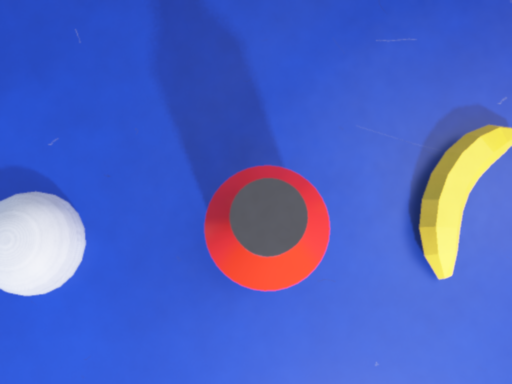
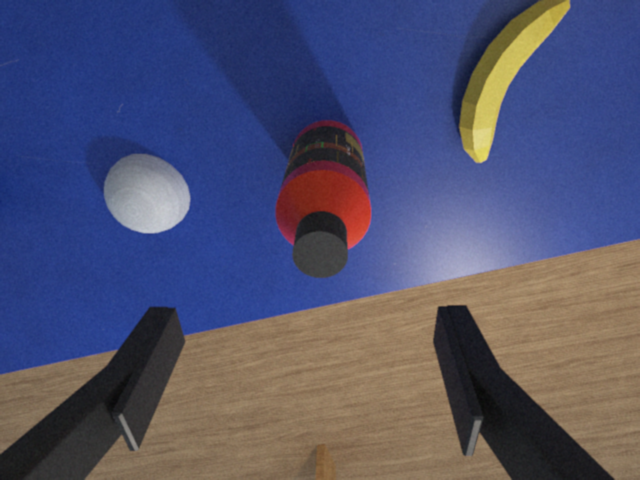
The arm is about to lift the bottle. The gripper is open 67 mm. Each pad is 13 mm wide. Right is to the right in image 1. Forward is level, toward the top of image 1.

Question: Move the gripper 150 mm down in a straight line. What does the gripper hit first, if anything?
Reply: Nothing
